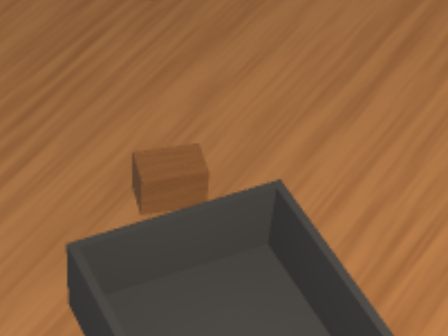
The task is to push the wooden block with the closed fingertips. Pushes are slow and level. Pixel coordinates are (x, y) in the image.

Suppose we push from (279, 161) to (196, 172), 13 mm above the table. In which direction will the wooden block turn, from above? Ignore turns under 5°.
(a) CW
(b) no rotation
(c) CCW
b
